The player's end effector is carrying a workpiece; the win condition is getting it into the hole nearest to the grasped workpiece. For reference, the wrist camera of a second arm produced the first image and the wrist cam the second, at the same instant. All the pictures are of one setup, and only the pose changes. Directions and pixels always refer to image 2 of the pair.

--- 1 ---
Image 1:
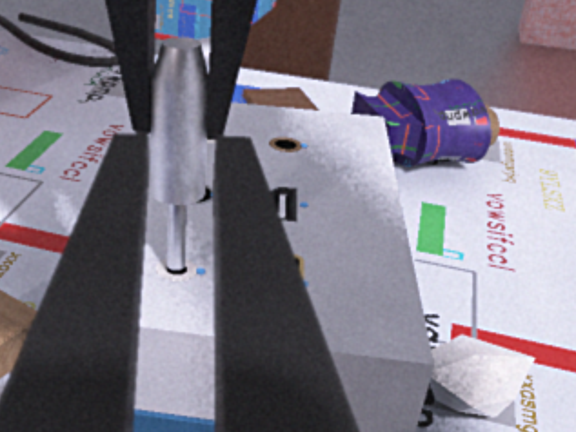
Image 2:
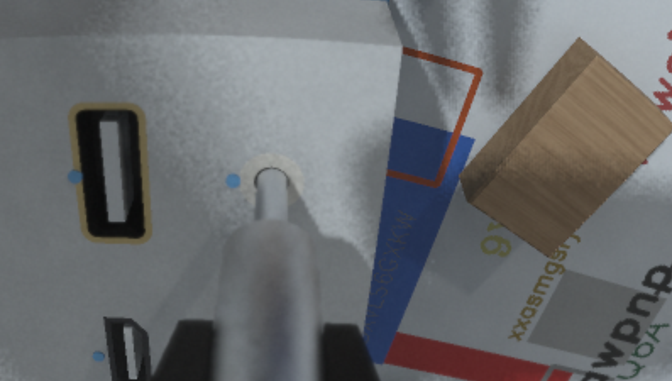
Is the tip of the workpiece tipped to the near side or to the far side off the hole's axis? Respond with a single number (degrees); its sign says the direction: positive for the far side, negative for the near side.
-1
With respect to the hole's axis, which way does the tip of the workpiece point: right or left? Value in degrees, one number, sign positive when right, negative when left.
-2
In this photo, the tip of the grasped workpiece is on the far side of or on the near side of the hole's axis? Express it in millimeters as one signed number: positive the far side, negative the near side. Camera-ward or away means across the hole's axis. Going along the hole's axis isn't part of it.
-1.1
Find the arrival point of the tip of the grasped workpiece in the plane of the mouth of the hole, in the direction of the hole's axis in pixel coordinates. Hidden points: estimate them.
(272, 175)

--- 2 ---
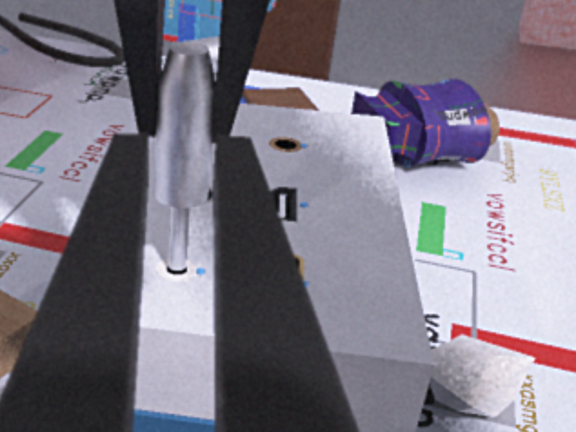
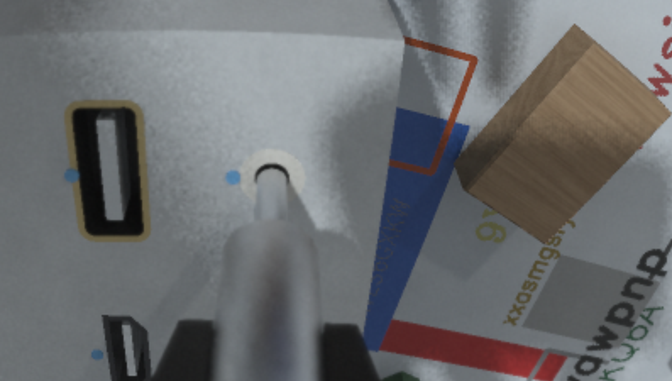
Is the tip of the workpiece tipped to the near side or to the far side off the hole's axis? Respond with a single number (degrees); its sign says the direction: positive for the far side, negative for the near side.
0
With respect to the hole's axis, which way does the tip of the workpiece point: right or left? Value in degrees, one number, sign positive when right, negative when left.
0
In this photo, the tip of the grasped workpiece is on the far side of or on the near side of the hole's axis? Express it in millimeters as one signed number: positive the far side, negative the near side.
0.0
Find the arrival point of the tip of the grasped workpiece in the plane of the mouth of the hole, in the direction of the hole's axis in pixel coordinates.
(272, 178)

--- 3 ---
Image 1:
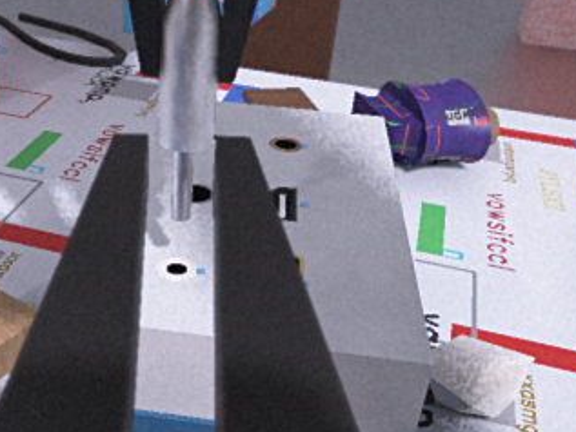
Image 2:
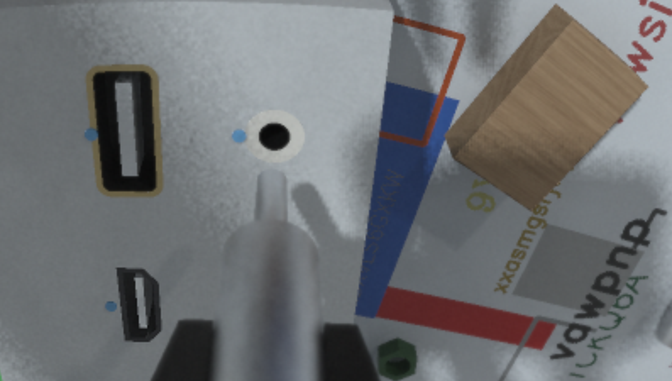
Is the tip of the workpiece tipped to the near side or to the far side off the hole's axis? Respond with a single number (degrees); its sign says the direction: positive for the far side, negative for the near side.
0
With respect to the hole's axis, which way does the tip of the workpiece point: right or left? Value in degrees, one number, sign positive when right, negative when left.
0
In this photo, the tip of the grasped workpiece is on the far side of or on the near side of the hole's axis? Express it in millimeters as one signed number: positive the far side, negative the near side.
0.0
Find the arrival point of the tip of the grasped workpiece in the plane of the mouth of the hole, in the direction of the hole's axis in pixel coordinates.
(273, 136)

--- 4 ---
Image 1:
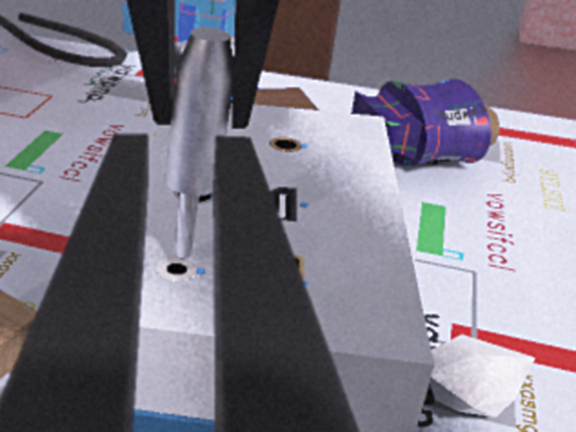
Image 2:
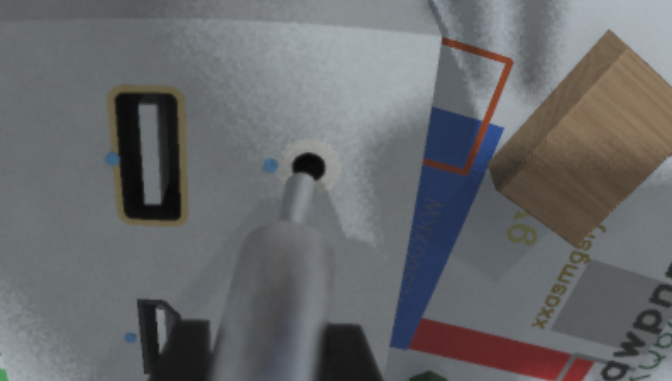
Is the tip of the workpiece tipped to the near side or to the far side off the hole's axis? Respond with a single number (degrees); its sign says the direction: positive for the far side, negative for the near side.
0
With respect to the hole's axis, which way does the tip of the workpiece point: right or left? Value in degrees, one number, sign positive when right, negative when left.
3
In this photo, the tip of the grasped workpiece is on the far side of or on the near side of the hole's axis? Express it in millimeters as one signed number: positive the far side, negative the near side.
0.7
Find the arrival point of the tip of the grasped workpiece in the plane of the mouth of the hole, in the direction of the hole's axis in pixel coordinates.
(302, 171)
